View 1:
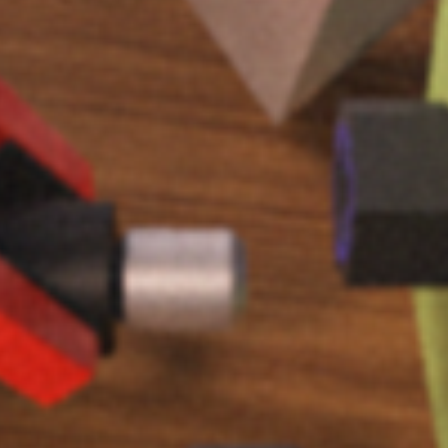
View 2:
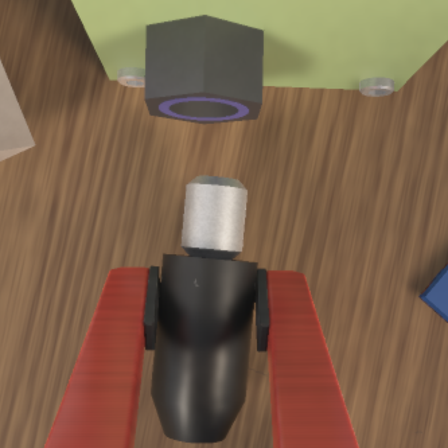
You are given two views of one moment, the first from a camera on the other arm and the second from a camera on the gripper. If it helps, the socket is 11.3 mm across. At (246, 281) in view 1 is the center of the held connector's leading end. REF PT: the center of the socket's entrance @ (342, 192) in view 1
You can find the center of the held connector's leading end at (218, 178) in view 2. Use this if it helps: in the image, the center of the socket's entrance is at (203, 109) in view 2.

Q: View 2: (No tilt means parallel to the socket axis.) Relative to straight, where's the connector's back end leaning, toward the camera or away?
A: It's leaning away from the camera.
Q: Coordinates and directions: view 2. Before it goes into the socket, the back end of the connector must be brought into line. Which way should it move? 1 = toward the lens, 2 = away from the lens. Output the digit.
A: 1
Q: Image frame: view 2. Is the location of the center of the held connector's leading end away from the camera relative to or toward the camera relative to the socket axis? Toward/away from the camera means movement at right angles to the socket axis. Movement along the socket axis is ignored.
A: Away
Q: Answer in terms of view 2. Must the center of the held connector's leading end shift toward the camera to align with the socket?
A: Yes
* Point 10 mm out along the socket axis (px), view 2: (202, 171)
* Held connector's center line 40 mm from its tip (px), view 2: (197, 404)
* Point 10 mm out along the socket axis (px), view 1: (246, 192)
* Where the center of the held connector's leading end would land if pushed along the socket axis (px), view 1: (337, 281)
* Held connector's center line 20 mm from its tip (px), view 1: (57, 279)
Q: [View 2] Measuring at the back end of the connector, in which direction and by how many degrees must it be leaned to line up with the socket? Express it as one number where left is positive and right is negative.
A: -4°
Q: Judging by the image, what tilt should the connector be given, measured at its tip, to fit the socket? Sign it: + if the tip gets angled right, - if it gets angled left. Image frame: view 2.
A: -4°
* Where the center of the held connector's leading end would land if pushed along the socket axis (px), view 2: (219, 124)
